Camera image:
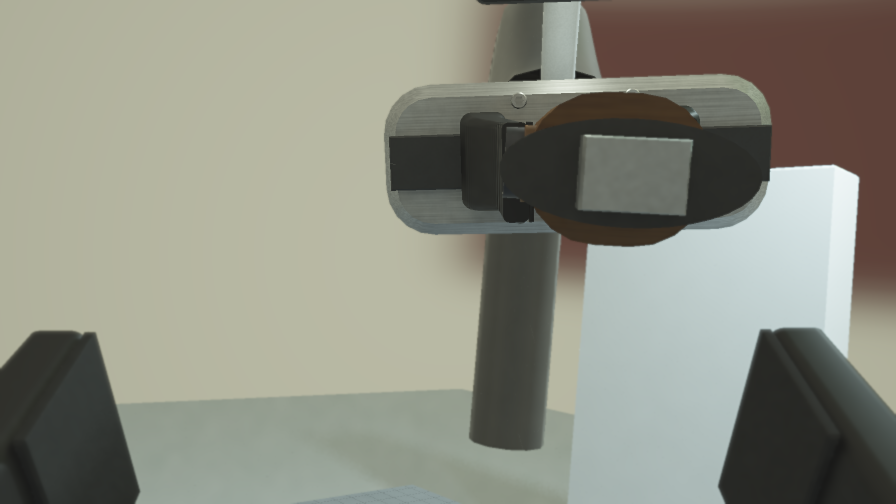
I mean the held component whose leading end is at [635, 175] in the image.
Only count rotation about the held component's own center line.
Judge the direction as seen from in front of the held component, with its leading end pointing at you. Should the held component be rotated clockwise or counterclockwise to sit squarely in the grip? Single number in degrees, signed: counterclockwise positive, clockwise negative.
4
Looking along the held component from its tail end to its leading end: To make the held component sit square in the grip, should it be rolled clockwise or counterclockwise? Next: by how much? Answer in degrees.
clockwise, 4°
